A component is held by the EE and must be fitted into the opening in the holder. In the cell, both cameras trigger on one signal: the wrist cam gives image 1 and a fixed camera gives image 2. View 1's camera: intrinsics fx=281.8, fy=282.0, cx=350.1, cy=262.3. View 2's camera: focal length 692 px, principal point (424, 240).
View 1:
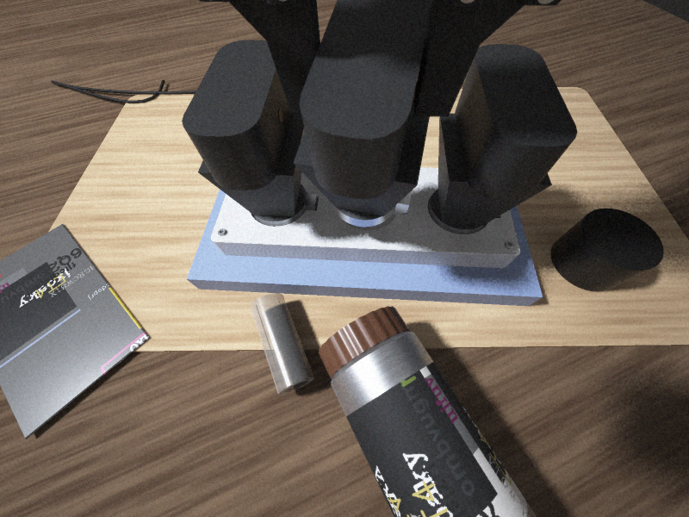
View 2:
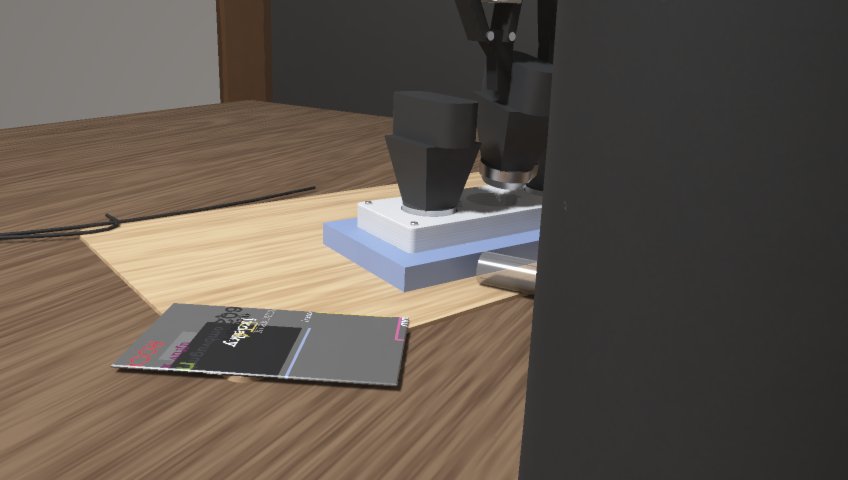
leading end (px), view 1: (364, 202)
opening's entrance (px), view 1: (367, 205)
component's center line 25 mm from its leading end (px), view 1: (365, 170)
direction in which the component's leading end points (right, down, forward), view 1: [0.02, 0.33, 0.94]
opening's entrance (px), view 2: (492, 199)
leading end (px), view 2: (502, 182)
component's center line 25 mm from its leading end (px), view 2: (510, 142)
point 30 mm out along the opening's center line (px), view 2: (496, 151)
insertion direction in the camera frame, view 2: [-0.04, 0.95, 0.31]
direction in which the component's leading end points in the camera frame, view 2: [-0.13, 0.90, 0.42]
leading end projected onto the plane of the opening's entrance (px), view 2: (500, 203)
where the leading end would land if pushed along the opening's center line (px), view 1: (363, 219)

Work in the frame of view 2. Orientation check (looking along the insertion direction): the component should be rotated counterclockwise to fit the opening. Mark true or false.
True

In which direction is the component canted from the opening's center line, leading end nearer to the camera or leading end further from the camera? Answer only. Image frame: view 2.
further

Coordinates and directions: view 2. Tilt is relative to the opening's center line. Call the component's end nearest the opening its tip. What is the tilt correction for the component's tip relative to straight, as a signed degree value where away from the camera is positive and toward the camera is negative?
-7°

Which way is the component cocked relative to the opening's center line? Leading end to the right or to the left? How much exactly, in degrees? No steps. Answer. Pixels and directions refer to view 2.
6 degrees left

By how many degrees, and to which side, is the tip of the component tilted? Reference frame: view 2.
6° to the left

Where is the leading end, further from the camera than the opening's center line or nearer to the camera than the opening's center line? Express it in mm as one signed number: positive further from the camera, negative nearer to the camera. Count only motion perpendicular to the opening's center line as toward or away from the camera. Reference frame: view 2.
-8
